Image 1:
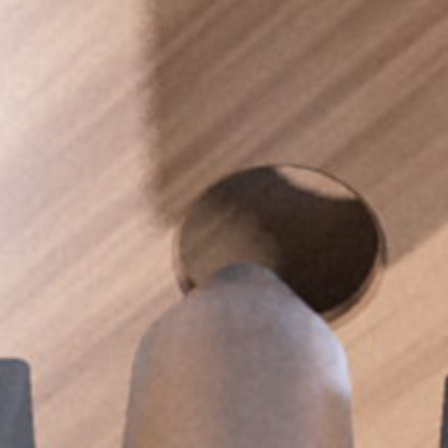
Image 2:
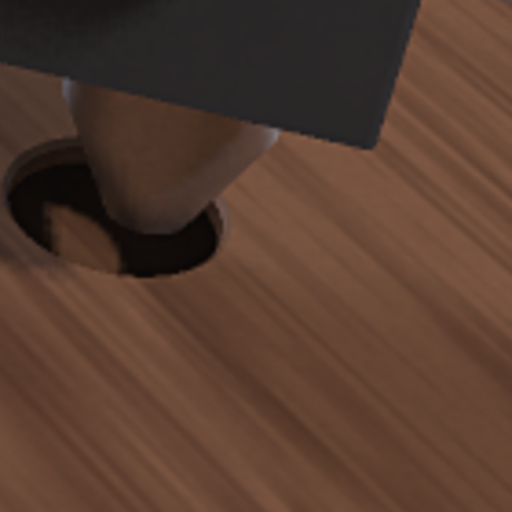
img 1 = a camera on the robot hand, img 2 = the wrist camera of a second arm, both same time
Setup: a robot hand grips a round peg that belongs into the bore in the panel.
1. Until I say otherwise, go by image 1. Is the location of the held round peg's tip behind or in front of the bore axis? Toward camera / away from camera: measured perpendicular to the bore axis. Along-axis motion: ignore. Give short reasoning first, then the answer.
Image 1: tip at (243, 296), bore at (278, 256)
Image 2: tip at (146, 207), bore at (116, 204)
Let g be the gap along the axis, d the offset away from image 1's camera, and s the offset to the right in image 1
s ≈ -2.5 mm
In image 1 it looks 2.7 mm out along the axis: 0.59 g + 0.81 d + 0.02 s = 2.7
In image 2 it looks 0.2 mm out along the axis: 0.82 g - 0.01 d + 0.58 s = 0.2
Solving: g = 2.0 mm, d = 1.9 mm
Answer: Behind
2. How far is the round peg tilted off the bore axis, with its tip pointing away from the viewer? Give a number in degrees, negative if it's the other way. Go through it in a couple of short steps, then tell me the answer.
Tip at (243, 296)
10 mm back along its center line: (239, 395)
If it were straight, that would be at (239, 395)
The difference has a component of 0.0 px toward the viewer
At about 12.39 px/mm, that's 0.0 / 12.39 = 0.0 mm
Its tail end leans asin(0.0 / 10) = 0° that way
Answer: 0
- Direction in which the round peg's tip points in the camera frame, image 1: [0.04, -0.42, 0.91]
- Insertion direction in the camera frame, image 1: [0.04, -0.42, 0.91]
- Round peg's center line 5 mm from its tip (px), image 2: (162, 145)
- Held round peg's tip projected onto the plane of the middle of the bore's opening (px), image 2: (140, 232)
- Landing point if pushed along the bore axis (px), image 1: (243, 278)
